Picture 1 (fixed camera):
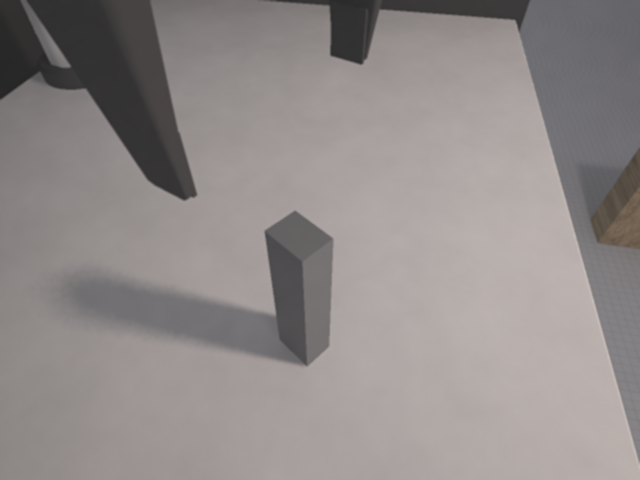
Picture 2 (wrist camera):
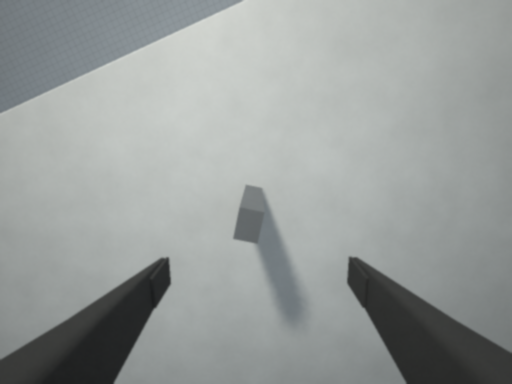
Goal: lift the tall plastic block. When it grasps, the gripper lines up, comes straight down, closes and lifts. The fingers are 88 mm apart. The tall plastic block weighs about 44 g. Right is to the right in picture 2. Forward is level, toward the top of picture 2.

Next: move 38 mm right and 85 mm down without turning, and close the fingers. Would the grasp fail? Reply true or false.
true
